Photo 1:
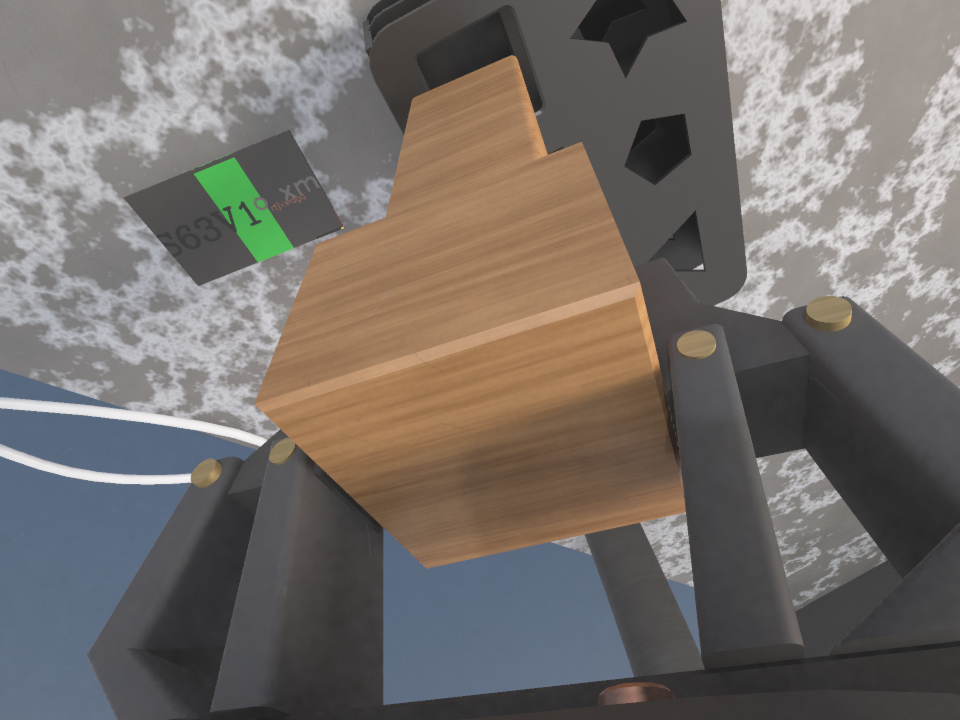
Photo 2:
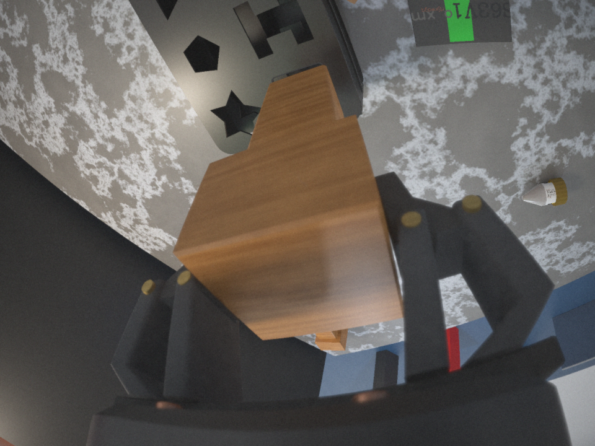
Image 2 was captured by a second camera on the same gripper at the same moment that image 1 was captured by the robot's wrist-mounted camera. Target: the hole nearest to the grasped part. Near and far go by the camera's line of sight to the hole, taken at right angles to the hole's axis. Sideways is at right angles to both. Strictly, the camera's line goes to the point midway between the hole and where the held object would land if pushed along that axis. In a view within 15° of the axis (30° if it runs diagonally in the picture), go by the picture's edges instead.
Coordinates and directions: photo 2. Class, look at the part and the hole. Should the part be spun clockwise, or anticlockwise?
anticlockwise
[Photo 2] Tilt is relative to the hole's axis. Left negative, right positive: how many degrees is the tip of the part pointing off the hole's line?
-8°
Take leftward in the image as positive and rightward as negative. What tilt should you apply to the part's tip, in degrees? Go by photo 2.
-8°
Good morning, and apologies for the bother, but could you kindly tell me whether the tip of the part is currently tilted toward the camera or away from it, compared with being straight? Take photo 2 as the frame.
Away
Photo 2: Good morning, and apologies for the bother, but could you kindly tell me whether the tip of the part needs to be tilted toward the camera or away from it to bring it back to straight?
Toward
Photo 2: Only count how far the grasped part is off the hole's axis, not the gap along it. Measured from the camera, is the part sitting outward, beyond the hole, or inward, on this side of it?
Inward
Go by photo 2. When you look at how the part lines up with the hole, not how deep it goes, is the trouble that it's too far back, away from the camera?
No
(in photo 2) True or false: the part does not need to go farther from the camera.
False
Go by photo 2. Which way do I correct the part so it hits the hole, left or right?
left
